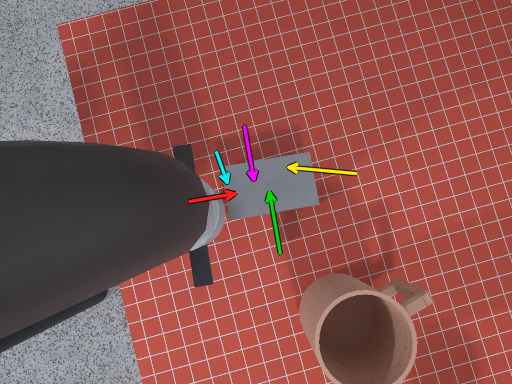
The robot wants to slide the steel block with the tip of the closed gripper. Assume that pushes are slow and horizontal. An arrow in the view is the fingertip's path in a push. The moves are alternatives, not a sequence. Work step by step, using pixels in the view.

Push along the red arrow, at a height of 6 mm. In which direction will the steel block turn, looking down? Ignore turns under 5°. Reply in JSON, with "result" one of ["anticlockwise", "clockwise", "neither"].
Center of mass: (269, 187)
Path: (189, 201) to (234, 193)
The line of the push goes through the center of mass.
That leaves almost no lever to turn it.
Answer: {"result": "neither"}

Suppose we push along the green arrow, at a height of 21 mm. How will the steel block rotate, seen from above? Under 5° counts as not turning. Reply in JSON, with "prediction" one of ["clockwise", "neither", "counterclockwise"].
Center of mass: (269, 187)
Path: (280, 253) to (269, 192)
Looking along the push, its line passes 1 mm left of the center of mass.
That leaves almost no lever to turn it.
Answer: {"prediction": "neither"}
